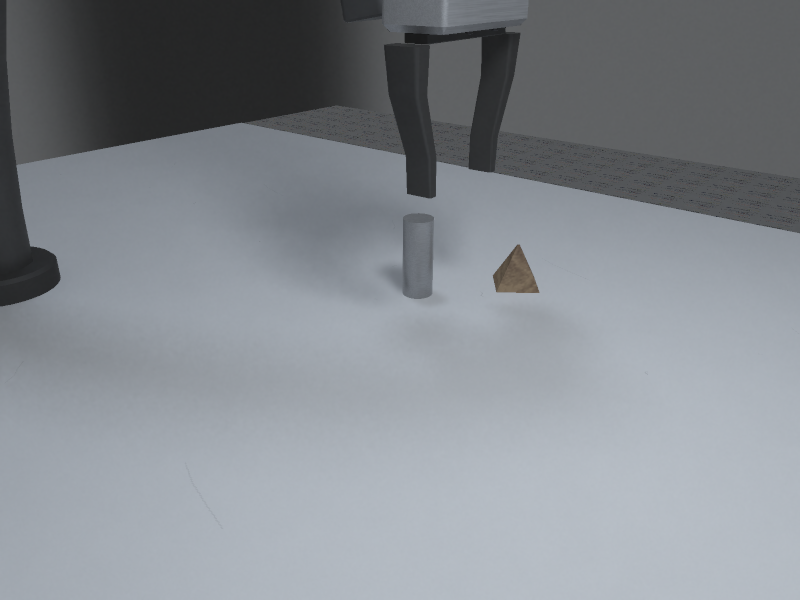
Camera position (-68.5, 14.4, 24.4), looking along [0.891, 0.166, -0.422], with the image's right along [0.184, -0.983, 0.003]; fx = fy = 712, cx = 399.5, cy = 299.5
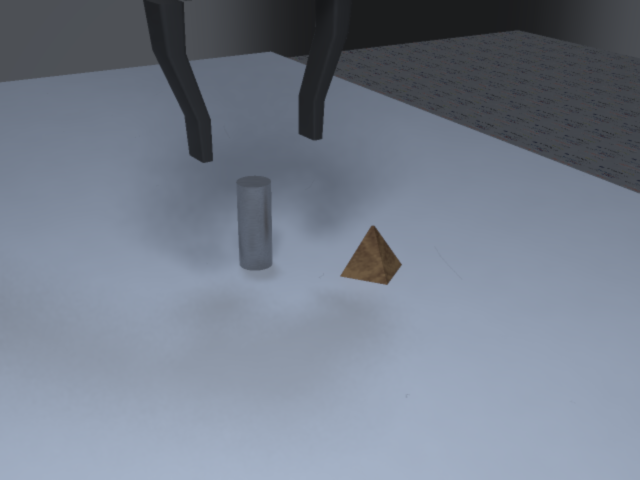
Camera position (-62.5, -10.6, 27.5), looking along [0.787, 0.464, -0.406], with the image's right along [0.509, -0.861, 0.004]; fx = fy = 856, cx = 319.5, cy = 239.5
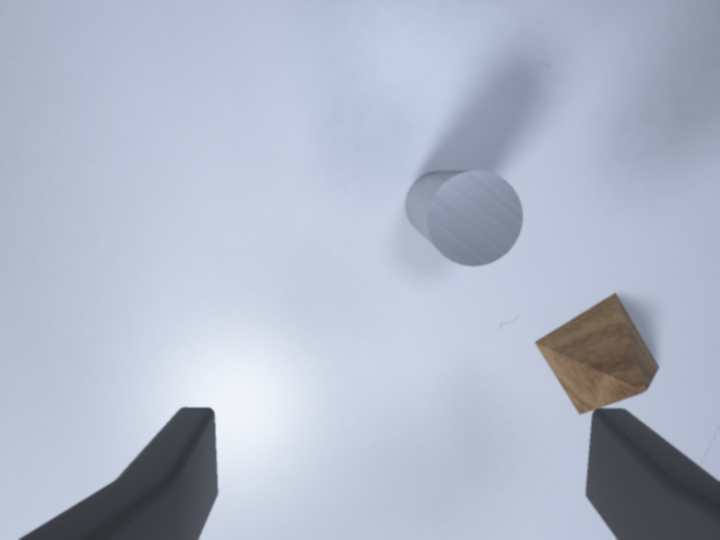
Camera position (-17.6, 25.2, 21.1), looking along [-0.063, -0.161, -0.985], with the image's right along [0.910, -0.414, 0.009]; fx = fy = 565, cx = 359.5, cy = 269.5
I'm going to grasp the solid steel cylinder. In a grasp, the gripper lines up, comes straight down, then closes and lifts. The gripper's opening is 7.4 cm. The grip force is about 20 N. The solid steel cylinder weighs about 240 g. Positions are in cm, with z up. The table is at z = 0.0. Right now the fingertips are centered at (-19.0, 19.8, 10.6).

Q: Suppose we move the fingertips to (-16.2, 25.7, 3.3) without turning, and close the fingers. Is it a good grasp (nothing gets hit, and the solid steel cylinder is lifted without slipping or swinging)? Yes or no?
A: No

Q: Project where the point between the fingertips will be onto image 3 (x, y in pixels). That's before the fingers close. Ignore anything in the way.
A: (388, 136)
